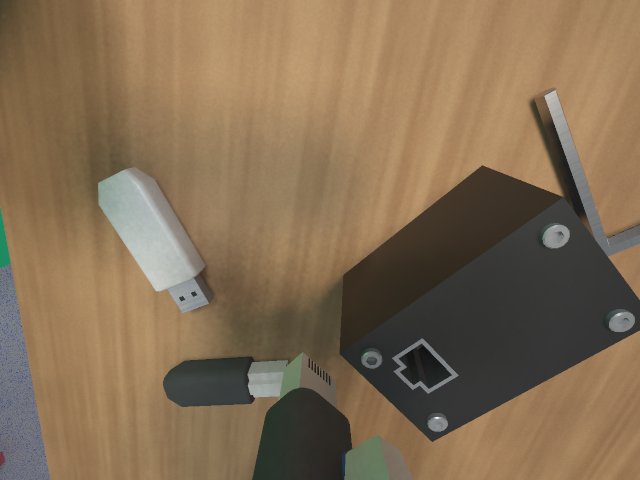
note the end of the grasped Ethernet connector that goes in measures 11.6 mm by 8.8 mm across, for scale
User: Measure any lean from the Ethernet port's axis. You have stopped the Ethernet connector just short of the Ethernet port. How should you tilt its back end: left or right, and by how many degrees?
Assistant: Left, 5°

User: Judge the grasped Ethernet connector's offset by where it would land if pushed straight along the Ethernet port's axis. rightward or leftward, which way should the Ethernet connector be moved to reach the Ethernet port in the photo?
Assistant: rightward

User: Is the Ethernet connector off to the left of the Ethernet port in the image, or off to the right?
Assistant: It's off to the left.

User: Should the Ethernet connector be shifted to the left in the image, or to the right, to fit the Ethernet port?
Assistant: It should be shifted to the right.

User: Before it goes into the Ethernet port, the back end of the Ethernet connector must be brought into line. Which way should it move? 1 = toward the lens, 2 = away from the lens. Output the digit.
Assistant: 2

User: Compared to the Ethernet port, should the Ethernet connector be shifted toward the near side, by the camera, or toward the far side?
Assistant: Toward the near side, 1.1 mm.

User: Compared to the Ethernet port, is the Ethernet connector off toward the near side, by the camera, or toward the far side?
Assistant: Toward the far side, 1.1 mm.
